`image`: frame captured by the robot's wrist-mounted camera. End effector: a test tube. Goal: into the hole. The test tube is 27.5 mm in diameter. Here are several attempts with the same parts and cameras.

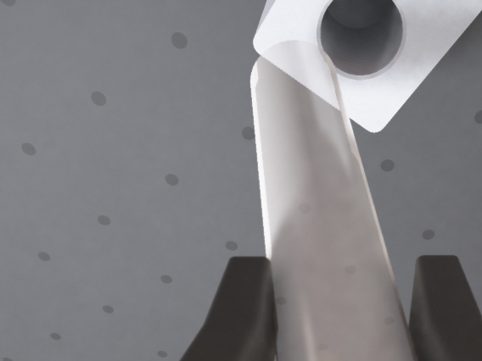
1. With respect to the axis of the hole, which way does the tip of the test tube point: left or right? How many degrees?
Left, 9.1°

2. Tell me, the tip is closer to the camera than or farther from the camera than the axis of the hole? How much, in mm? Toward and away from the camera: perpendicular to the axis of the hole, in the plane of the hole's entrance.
Farther, 7 mm
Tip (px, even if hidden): (293, 81)

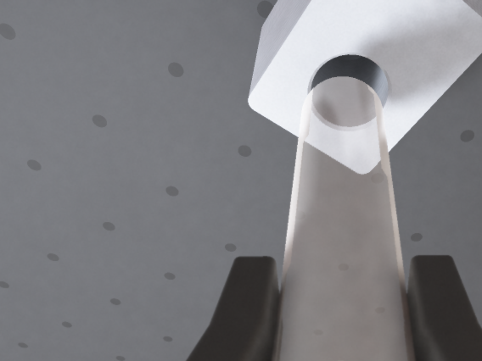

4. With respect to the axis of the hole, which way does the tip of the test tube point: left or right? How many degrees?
Right, 0.2°

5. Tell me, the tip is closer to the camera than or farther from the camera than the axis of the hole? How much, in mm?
Closer, 4 mm
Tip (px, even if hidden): (342, 116)

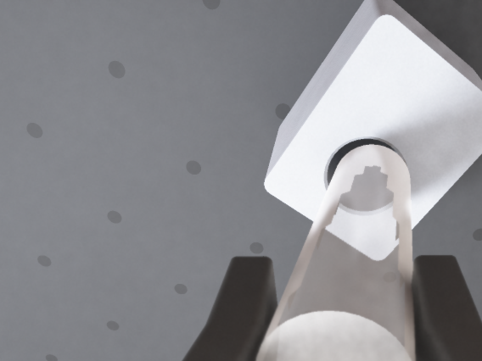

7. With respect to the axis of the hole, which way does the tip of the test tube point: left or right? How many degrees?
Right, 4.8°

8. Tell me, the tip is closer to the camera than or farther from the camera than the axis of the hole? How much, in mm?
0 mm
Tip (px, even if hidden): (371, 182)

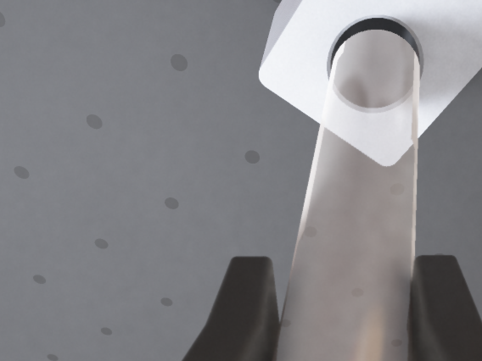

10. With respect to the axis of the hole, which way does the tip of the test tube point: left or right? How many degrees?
Right, 7.1°

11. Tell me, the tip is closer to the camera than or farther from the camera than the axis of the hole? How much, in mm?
0 mm
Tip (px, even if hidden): (375, 71)
